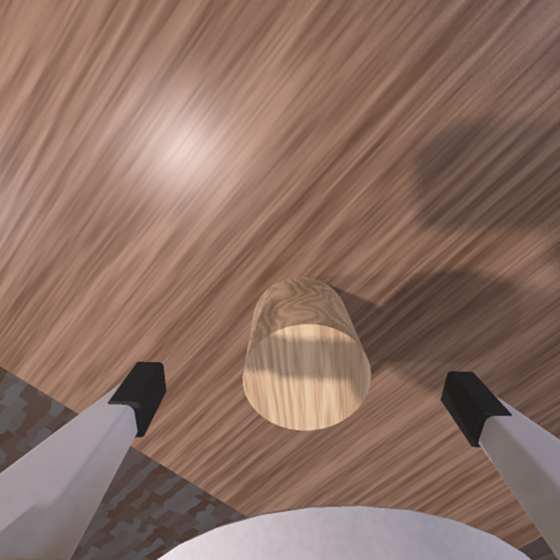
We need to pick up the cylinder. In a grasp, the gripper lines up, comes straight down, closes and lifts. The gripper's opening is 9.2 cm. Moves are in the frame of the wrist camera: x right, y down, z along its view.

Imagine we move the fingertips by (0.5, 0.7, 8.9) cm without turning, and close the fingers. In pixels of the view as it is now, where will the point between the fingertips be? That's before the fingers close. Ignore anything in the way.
(301, 346)

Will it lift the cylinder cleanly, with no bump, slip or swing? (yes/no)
yes
